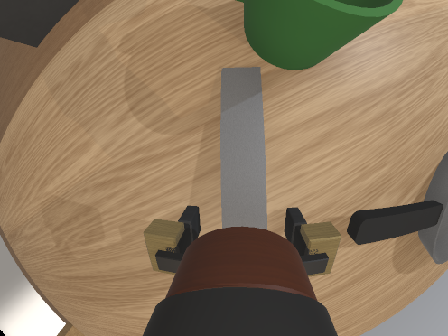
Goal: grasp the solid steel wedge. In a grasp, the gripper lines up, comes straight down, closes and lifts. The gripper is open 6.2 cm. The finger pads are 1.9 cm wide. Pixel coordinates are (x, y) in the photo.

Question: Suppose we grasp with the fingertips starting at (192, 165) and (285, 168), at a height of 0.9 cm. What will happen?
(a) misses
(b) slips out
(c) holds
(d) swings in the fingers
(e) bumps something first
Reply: c
